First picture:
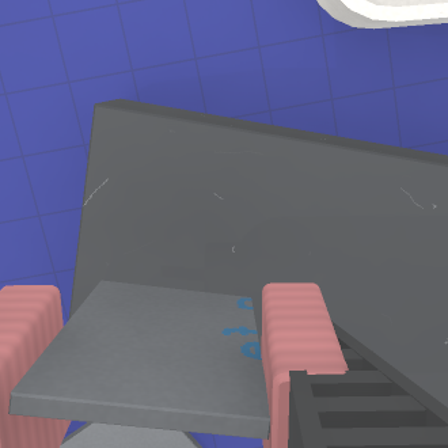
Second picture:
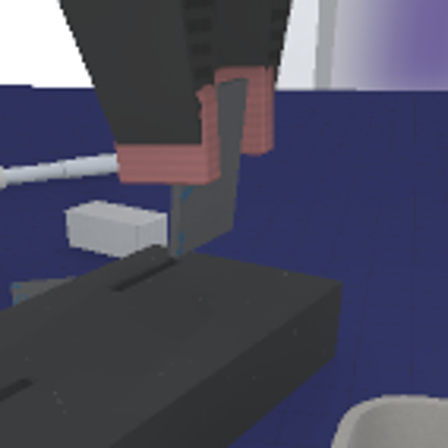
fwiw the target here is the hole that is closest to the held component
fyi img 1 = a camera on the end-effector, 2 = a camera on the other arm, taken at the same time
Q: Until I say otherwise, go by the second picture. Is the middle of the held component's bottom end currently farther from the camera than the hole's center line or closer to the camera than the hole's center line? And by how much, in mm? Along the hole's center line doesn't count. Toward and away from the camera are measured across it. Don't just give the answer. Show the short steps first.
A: The second picture: leading end at (201, 242), hole at (147, 273)
The first picture: leading end at (176, 294), hole at (174, 348)
Let g be the gap along the axis, d the offset away from the second picture's camera, and s the offset to the right in the second picture
s ≈ 13.1 mm
In the second picture it looks 6.2 mm out along the axis: 0.94 g + 0.33 d - 0.01 s = 6.2
In the first picture it looks -1.5 mm across the axis (right is positive): -0.78 d - 0.62 s = -1.5
Solving: g = 9.7 mm, d = -8.5 mm
=> 8.5 mm closer
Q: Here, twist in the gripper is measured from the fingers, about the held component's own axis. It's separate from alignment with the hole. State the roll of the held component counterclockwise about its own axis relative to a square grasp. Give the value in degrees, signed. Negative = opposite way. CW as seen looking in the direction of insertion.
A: -8
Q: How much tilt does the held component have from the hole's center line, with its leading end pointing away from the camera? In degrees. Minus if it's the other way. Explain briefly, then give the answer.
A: If it were straight, the held component would be seen about 73° from end-on
It's seen about 70° from end-on
Its rear end leans 73 - 70 = 3° closer to the camera, so its leading end points farther from the camera
=> +3
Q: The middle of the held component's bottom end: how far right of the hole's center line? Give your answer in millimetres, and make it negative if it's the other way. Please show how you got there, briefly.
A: Leading end at (201, 242), hole at (147, 273)
Gap along the axis ≈ 9.7 mm
Pushed straight in, it lands at (202, 283)
Its miss has a component of 55.0 px right
Scale that way ≈ 4.18 px/mm
Offset = 55.0 / 4.18 = 13.2 mm
=> +13.2
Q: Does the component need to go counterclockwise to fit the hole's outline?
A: No
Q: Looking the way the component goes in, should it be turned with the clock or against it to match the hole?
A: With it
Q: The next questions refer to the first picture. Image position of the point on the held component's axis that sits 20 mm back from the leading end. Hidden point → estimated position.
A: (159, 354)
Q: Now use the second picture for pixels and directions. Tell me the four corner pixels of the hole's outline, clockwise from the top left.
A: (107, 287), (171, 257), (183, 259), (119, 290)
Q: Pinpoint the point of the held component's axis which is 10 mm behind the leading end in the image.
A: (205, 197)
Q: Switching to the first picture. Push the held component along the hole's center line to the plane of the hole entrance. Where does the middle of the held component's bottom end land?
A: (182, 270)
